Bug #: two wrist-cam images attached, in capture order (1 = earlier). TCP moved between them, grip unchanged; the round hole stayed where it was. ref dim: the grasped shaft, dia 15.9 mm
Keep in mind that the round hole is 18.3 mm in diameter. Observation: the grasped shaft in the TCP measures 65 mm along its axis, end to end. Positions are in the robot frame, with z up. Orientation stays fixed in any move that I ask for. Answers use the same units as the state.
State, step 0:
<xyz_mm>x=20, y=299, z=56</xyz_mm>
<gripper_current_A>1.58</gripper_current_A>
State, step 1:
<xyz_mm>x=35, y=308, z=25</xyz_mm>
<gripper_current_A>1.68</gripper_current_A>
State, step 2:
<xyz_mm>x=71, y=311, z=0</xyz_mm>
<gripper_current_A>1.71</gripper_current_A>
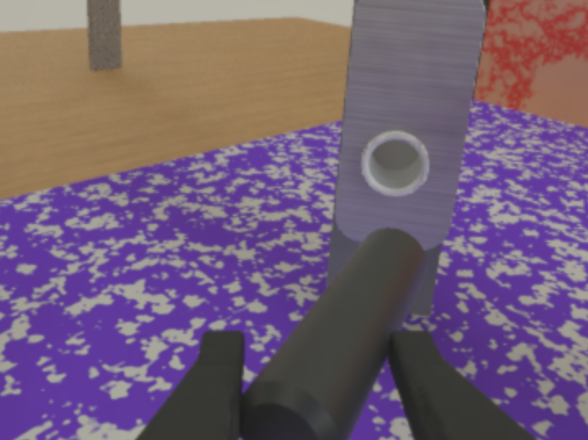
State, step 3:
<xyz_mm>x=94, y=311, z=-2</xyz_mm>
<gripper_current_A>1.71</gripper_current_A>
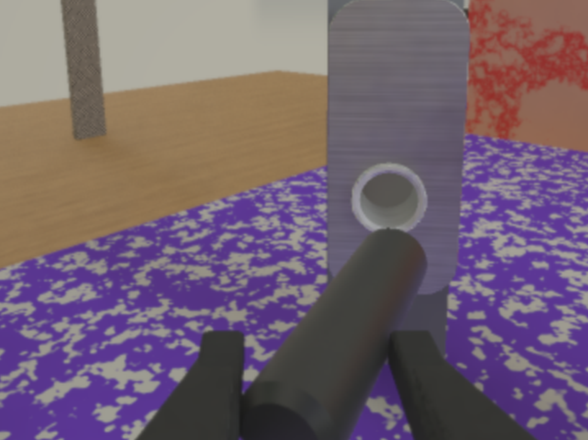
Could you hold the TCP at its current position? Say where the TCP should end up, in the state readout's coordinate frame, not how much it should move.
x=94, y=311, z=-2

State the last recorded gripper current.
1.71 A
